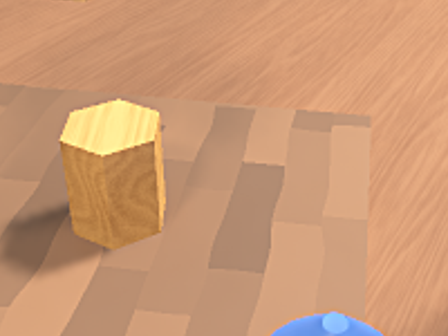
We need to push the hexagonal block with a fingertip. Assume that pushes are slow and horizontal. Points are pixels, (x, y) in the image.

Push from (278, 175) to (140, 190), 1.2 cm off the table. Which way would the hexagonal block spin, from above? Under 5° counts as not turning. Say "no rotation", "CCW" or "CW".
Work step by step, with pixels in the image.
In the image, it goes mostly left.
The center of mass is at (116, 173). Projected to the push's height, it's at (118, 193).
The push's line passes through the center of mass.
Pushing left, through the center of mass, slides it with almost no turn.
Answer: no rotation
